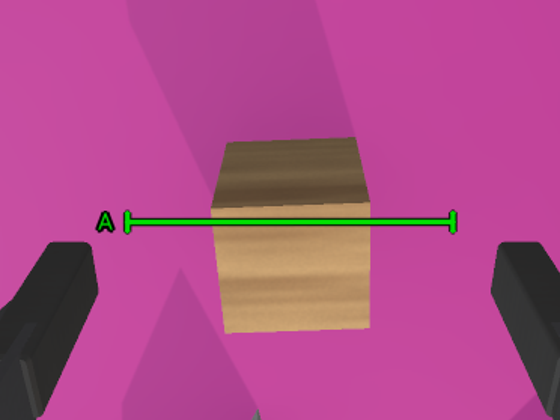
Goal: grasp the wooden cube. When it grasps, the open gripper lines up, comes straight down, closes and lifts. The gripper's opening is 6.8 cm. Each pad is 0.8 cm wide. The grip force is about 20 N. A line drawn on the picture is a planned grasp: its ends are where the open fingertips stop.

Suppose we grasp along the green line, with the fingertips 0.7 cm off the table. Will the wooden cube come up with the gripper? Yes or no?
Yes
